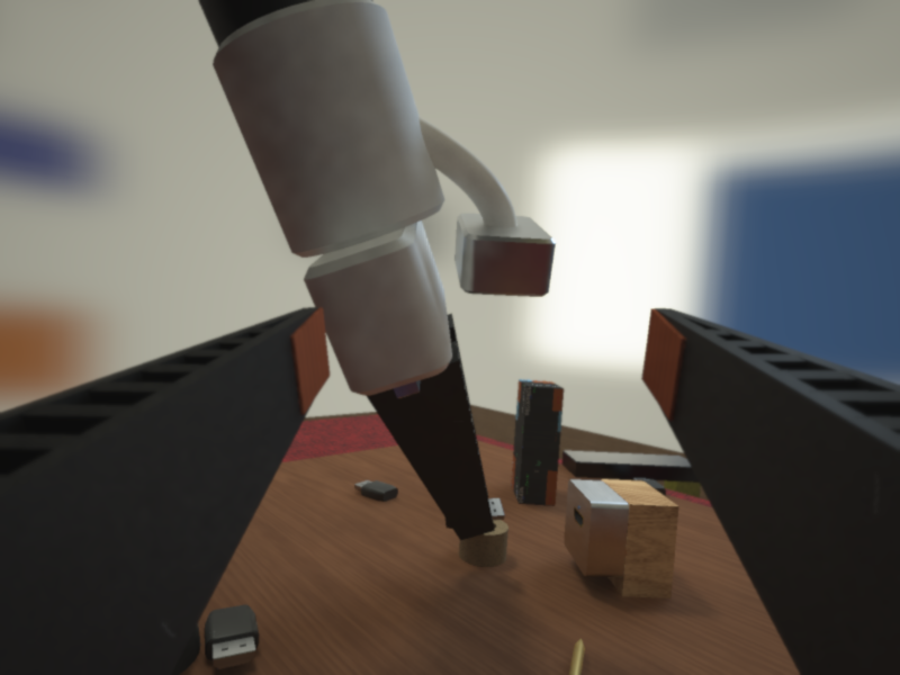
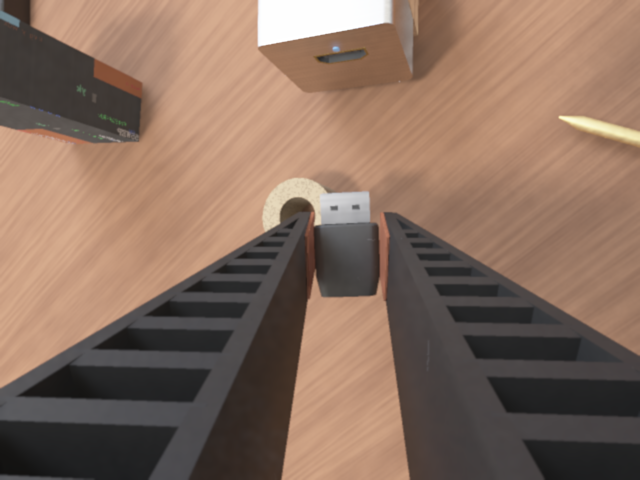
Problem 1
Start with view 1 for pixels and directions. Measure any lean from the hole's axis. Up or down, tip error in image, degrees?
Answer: Up 6°
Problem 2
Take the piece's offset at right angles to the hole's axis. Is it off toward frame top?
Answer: Yes
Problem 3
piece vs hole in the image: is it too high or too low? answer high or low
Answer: high
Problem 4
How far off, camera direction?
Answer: 3 mm too close to the camera.
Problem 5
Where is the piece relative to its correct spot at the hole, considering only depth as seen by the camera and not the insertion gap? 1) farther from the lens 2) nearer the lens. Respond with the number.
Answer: 2
